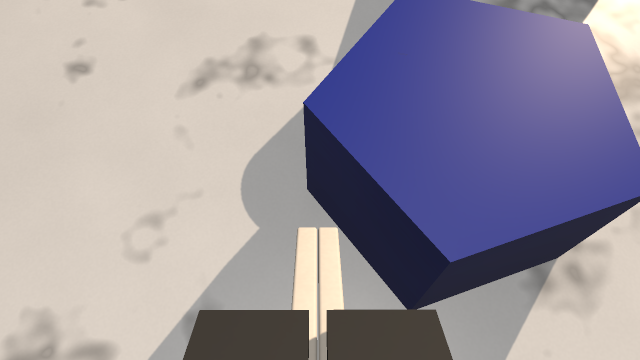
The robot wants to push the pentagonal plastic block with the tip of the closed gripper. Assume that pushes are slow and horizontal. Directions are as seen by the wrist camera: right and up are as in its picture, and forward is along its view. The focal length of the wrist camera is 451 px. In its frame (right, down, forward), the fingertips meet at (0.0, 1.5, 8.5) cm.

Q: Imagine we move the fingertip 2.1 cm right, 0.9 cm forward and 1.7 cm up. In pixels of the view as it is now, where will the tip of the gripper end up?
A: (416, 169)

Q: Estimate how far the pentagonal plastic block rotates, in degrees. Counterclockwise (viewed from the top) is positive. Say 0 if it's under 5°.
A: 0
